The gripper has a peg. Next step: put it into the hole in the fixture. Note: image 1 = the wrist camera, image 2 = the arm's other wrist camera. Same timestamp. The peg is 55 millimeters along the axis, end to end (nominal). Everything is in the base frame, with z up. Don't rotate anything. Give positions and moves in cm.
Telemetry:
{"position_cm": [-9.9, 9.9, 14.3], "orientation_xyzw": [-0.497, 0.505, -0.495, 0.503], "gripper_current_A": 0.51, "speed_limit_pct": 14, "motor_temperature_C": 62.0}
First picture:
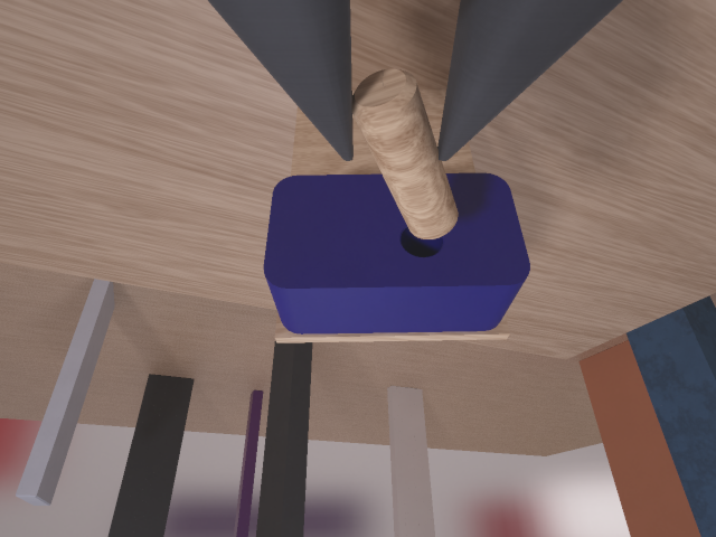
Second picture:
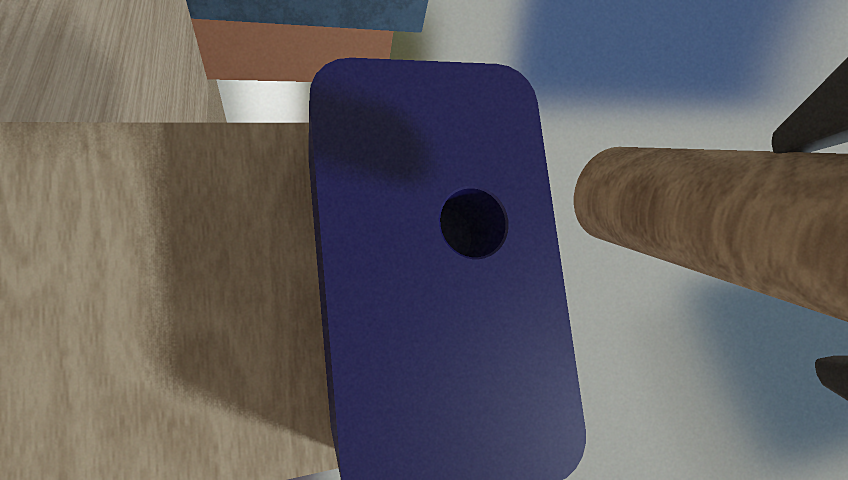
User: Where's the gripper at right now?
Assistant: [-9.9, 9.9, 14.3]
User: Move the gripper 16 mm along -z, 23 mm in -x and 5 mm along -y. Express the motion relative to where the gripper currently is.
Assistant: [-2.3, -0.5, -1.6]
